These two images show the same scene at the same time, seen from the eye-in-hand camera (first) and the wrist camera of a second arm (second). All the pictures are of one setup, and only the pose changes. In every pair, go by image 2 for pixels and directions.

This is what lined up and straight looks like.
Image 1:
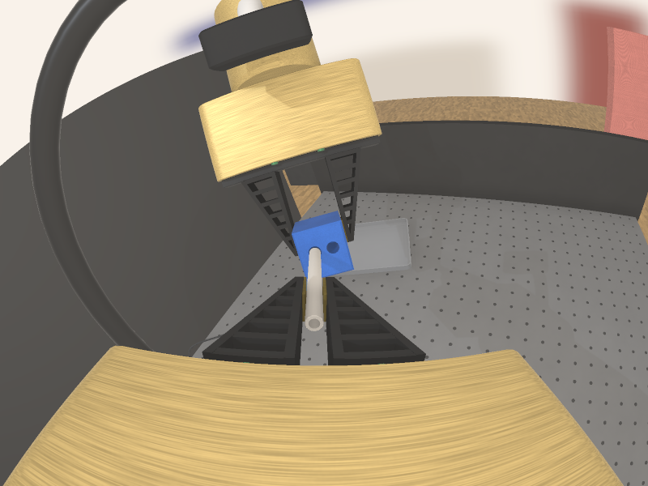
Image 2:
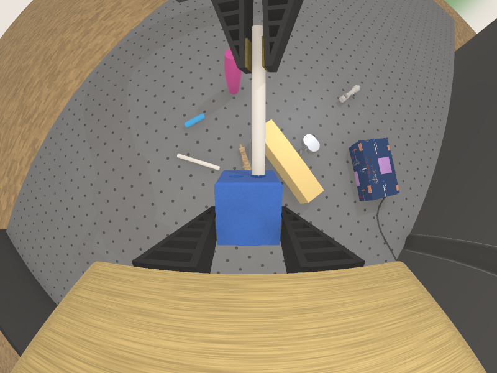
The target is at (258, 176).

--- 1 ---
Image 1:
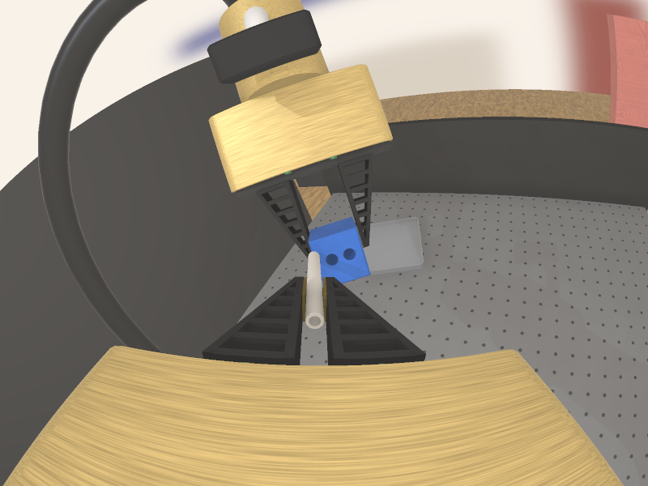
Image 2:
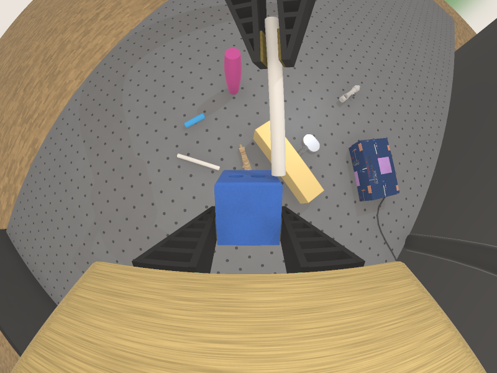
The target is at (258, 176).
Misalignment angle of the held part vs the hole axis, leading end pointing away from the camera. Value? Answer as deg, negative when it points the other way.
2

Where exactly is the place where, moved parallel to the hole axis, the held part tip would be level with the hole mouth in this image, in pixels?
(278, 178)

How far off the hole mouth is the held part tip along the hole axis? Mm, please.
2 mm

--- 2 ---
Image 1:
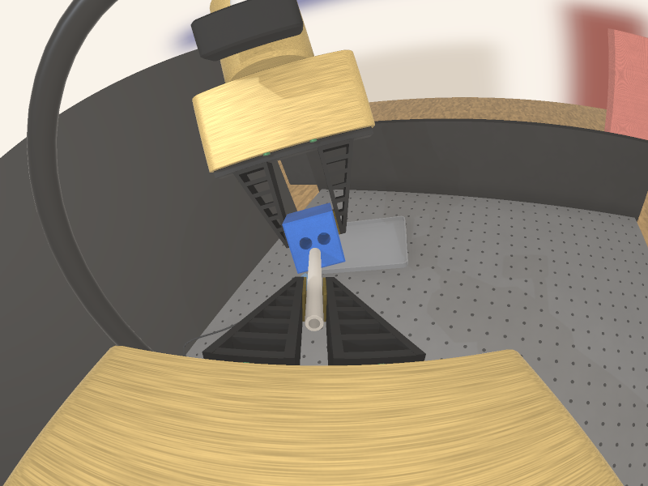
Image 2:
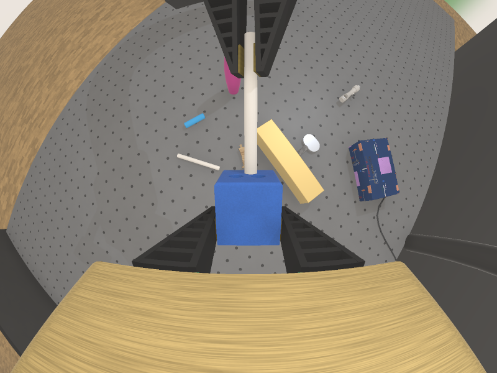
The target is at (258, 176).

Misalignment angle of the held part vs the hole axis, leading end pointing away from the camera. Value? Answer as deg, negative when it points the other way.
0

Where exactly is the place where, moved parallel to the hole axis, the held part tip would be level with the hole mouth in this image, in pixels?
(250, 173)

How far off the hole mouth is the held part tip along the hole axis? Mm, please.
0 mm

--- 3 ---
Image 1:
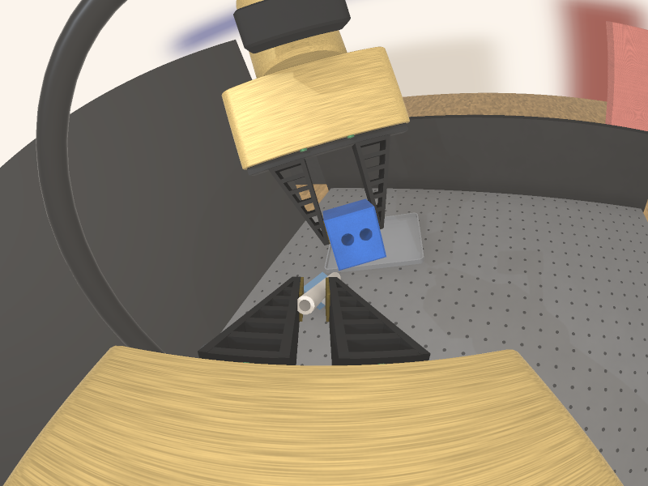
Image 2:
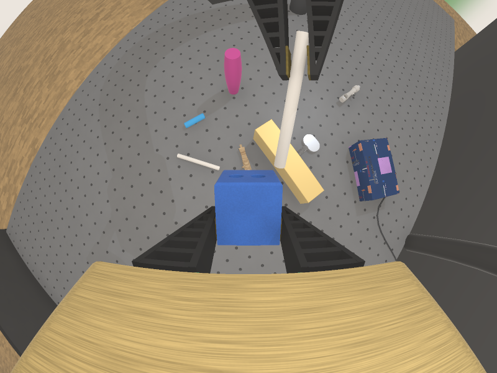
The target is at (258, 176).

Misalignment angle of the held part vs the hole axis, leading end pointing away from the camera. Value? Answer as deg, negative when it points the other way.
18

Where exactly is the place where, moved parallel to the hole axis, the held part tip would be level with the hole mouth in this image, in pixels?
(279, 169)

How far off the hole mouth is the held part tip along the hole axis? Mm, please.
2 mm

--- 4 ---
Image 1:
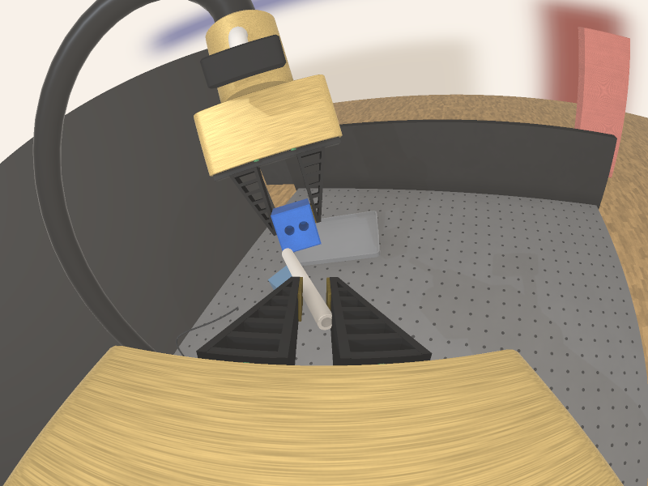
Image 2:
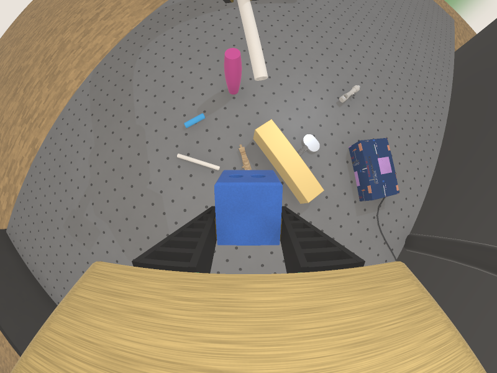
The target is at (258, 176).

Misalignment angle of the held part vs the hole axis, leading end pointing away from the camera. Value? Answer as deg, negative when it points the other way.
-3

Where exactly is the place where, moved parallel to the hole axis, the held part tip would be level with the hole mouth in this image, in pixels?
(260, 175)

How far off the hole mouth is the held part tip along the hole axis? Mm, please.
55 mm
